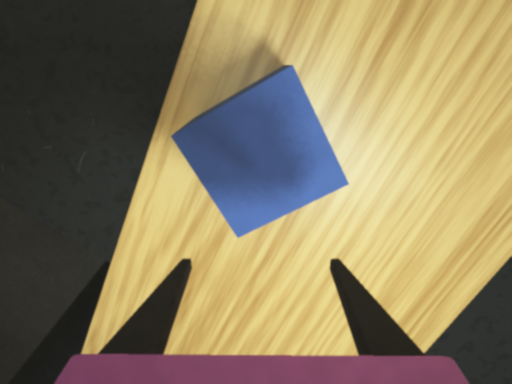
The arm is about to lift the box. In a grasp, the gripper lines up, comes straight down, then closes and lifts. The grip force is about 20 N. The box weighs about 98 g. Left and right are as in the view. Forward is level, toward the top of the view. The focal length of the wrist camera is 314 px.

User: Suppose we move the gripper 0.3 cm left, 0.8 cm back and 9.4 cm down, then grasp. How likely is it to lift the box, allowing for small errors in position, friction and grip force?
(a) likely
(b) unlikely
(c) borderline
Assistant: b
